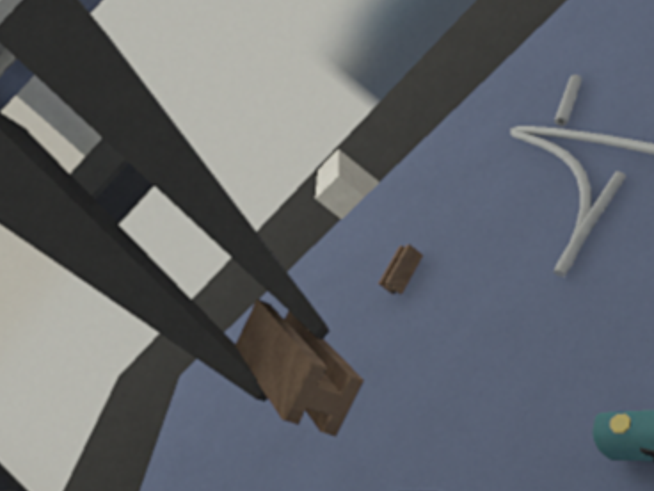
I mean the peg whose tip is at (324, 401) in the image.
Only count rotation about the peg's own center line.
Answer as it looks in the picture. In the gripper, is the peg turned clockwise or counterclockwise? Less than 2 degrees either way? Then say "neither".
Counterclockwise
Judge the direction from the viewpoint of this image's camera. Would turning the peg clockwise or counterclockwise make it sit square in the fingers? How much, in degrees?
Clockwise, 18 degrees
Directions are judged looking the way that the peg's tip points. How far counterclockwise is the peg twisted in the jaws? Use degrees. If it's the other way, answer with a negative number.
-18
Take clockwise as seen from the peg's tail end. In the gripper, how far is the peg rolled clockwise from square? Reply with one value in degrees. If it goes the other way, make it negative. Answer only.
18
